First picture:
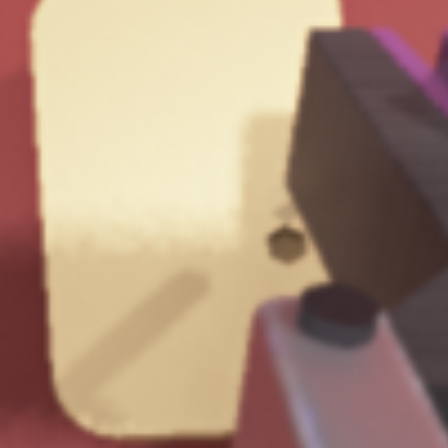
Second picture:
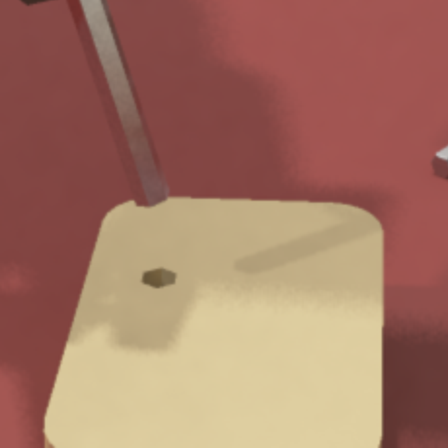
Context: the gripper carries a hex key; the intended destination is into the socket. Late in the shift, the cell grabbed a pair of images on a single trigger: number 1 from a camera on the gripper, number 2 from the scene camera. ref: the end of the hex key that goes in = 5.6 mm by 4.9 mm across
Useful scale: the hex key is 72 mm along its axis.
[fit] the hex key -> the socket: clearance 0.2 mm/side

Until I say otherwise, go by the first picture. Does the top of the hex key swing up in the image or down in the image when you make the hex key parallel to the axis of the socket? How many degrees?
up, 1°
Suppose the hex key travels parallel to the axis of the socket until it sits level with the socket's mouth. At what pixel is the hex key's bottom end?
(285, 226)
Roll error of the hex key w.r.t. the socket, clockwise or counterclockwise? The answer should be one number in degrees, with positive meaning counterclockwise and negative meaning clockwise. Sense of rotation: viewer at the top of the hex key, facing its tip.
-2
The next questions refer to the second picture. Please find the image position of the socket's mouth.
(159, 277)
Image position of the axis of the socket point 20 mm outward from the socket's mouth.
(155, 163)
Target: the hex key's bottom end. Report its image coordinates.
(153, 200)
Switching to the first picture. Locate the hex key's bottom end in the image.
(287, 203)
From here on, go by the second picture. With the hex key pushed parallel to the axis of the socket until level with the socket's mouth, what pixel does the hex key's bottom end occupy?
(156, 287)
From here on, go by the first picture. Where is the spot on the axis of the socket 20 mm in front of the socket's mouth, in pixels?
(288, 215)
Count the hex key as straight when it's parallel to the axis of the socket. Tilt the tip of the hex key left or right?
Right
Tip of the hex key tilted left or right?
Left
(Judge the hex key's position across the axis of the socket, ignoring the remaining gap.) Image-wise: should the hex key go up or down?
Down
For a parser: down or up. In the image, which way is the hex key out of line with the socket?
up
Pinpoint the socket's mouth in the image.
(286, 244)
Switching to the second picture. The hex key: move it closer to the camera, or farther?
Farther
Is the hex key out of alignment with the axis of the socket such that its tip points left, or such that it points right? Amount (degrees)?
right, 15°
